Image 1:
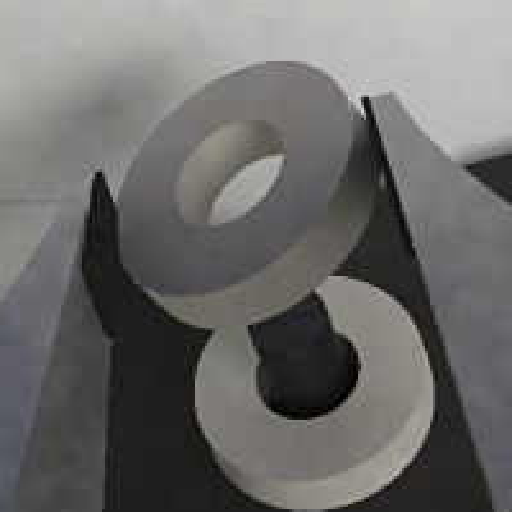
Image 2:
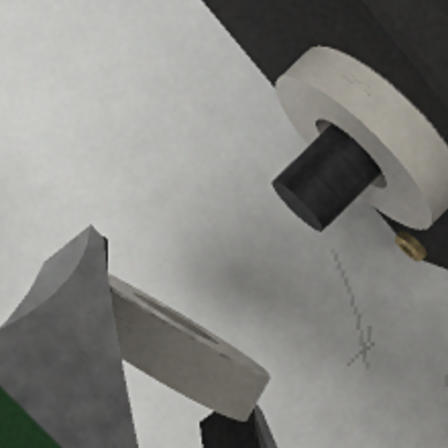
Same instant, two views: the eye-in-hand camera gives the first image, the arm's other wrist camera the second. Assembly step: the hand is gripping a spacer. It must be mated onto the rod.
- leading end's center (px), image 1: (260, 206)
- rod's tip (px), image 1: (286, 318)
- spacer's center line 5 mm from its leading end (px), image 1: (233, 177)
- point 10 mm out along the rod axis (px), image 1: (263, 258)
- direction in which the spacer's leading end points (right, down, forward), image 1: [0.54, 0.67, 0.51]
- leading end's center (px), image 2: (175, 317)
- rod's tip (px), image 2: (297, 206)
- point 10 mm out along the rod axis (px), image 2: (240, 261)
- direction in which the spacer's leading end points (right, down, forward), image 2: [0.50, -0.86, 0.05]
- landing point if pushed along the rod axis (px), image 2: (297, 197)
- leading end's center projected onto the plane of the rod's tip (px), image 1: (310, 338)
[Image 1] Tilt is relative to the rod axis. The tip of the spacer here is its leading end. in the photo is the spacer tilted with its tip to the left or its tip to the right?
right
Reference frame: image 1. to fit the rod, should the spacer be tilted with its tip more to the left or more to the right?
left
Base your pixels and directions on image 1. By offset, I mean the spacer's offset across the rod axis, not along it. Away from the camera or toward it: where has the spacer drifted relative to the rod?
Toward it
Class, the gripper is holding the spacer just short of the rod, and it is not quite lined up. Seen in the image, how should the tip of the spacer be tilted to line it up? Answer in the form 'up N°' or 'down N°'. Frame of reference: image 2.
down 15.5°
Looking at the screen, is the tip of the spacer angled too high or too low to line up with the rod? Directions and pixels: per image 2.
Too high
